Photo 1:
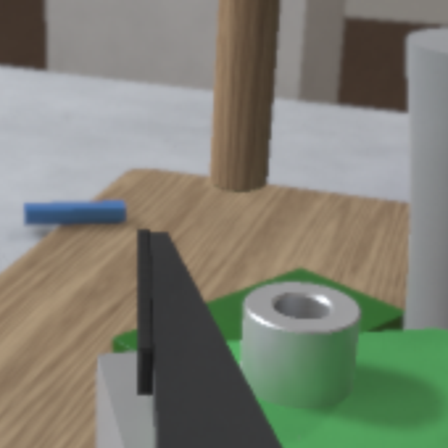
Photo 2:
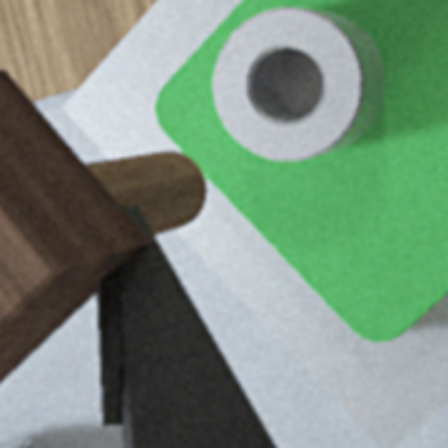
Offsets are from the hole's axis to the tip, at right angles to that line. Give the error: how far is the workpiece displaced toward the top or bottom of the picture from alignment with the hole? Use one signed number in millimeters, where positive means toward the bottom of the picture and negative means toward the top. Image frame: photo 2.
+11.6 mm
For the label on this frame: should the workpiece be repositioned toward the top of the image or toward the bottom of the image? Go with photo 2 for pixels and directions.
Top
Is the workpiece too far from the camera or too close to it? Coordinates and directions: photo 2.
Too far from the camera, by 10.9 mm.
